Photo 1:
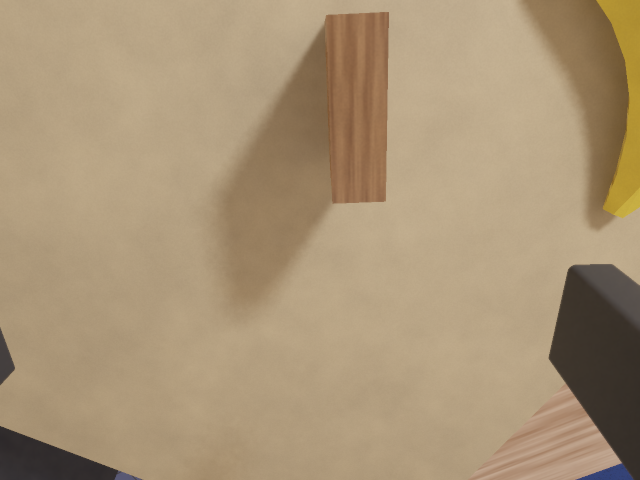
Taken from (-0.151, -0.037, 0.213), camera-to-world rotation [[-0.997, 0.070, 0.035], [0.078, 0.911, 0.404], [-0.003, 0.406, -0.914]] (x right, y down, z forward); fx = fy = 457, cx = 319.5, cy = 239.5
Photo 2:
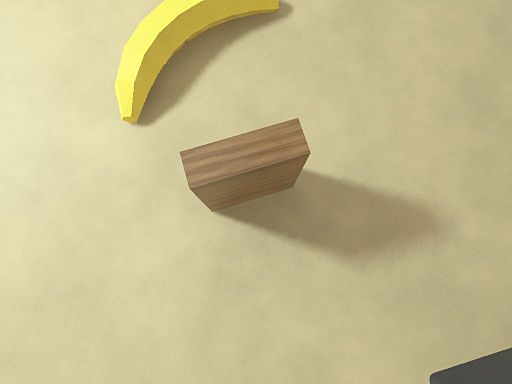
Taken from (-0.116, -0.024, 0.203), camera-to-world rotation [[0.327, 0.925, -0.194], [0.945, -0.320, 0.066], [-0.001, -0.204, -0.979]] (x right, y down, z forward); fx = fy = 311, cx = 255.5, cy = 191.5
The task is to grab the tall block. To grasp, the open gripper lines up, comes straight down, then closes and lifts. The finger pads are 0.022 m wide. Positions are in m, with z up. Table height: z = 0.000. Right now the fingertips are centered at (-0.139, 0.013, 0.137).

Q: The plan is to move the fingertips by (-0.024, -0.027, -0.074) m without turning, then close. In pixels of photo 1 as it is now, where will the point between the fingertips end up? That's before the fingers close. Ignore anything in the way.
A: (363, 110)

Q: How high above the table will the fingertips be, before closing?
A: 0.063 m

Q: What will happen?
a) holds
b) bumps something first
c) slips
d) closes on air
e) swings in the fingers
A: a

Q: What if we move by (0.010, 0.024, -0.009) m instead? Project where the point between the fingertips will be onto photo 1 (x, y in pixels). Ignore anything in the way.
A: (248, 384)

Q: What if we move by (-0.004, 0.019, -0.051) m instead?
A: (311, 279)

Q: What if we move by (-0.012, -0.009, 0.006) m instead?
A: (336, 291)

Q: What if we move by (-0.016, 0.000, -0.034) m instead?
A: (350, 242)
